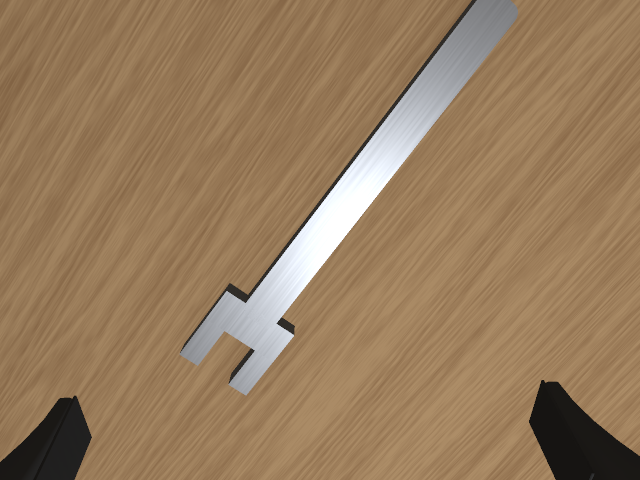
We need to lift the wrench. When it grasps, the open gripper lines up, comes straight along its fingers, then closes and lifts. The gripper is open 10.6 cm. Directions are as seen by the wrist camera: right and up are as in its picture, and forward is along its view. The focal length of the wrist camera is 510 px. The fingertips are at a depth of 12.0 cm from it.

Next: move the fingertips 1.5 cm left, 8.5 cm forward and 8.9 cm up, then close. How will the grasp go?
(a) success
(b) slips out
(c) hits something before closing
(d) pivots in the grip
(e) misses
e

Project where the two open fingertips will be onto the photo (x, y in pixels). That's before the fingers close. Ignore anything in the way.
(144, 120) and (408, 115)

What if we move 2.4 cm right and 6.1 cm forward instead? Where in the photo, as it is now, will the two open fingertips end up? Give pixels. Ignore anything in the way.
(233, 356) and (530, 347)

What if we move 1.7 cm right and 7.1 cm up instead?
(158, 112) and (607, 103)

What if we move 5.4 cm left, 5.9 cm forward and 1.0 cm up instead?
(9, 330) and (313, 321)

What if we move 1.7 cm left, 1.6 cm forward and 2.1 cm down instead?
(48, 475) and (445, 460)

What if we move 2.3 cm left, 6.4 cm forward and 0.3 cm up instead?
(104, 347) and (398, 338)

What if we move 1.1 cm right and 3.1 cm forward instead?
(172, 379) and (528, 368)
